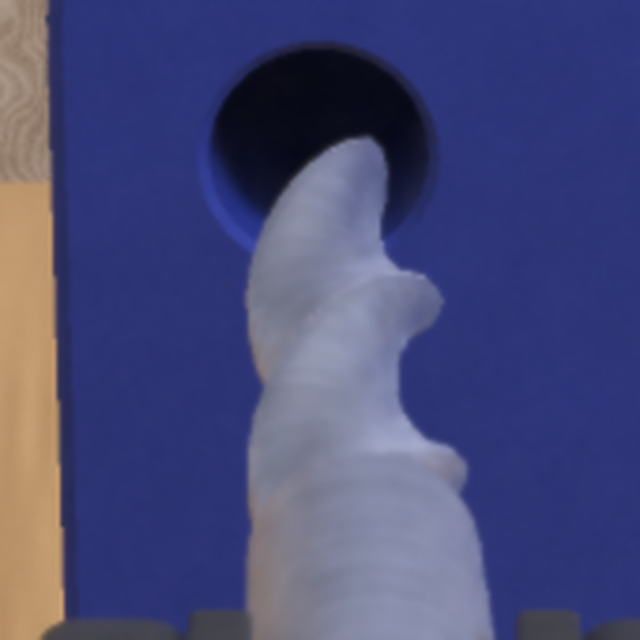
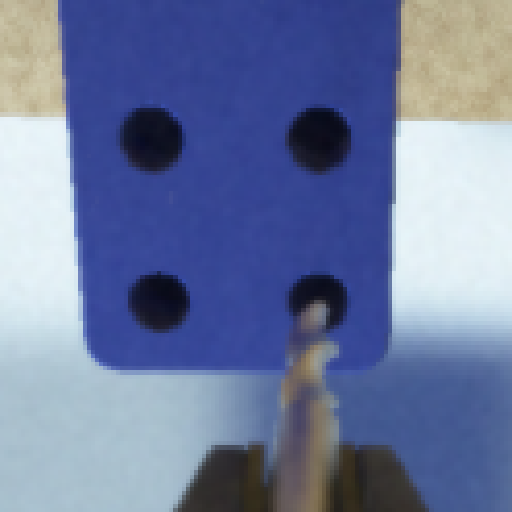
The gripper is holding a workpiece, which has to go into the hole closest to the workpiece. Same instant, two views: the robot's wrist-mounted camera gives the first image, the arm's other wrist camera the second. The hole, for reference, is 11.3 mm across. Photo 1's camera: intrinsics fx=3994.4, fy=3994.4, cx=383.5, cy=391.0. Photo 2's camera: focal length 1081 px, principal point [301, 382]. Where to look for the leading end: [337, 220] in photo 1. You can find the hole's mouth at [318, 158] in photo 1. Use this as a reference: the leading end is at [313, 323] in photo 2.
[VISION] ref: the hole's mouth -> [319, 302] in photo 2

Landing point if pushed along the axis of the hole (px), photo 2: [313, 303]
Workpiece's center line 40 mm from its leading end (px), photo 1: [360, 515]
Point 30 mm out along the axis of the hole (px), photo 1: [316, 354]

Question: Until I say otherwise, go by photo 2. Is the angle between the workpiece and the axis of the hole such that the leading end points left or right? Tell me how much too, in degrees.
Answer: Right, 1.2°
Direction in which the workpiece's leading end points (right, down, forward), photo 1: [-0.03, -0.33, 0.94]
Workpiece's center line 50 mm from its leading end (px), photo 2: [305, 443]
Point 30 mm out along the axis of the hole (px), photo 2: [319, 356]
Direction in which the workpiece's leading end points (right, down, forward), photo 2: [0.03, -0.37, 0.93]

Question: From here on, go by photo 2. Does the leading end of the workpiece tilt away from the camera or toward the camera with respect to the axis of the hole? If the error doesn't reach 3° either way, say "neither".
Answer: neither

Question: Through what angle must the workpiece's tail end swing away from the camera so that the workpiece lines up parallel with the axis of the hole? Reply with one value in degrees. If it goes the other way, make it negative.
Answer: -0.9

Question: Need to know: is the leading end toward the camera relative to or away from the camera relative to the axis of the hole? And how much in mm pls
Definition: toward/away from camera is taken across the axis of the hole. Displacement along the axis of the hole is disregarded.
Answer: Away, 0.3 mm

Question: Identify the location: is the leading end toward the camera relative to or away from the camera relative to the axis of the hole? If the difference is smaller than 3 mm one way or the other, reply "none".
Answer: none
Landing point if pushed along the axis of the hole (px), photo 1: [337, 151]

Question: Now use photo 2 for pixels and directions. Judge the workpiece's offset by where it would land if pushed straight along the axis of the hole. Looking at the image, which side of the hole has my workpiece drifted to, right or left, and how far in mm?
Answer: Left, 1.0 mm

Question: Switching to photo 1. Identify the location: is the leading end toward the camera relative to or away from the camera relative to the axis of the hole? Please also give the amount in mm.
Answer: Toward, 0.4 mm

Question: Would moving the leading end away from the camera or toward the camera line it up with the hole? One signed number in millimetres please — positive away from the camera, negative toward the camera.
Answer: +0.4

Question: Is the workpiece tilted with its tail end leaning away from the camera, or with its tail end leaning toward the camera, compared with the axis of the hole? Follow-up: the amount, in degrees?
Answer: Toward, 0.9°
